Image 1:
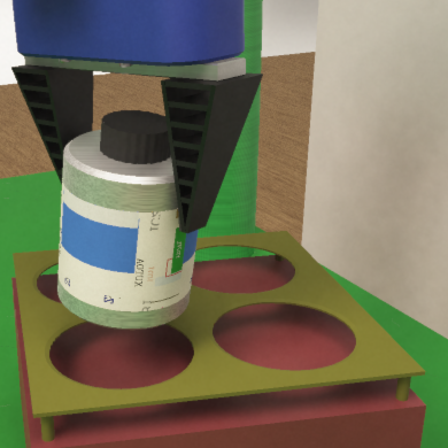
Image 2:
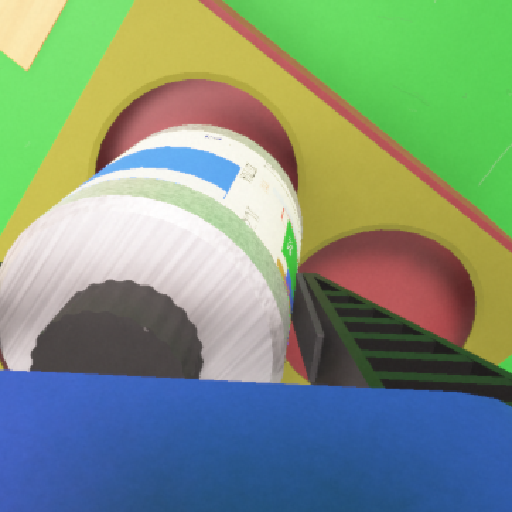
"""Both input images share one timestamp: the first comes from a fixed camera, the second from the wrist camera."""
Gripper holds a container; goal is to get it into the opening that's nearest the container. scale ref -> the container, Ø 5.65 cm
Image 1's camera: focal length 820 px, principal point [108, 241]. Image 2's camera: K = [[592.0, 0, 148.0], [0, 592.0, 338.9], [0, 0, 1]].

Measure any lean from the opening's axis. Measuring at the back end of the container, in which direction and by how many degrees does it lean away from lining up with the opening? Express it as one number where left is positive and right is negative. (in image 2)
+7°

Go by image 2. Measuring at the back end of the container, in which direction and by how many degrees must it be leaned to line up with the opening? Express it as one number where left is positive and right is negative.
-7°

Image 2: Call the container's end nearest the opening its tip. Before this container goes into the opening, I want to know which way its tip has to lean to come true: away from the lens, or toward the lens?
Away from the lens

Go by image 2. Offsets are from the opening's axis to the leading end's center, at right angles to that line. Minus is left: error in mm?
3.9 mm

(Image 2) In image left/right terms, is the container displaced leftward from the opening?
No

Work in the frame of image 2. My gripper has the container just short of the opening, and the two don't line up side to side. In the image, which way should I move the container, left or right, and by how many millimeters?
Left, 3.9 mm

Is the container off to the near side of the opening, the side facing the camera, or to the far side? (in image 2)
far

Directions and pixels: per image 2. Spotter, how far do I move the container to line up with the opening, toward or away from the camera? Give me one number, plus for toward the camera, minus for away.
+3.8 mm

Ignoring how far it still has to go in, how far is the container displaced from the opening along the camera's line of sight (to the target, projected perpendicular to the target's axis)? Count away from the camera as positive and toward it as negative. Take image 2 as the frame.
+3.8 mm
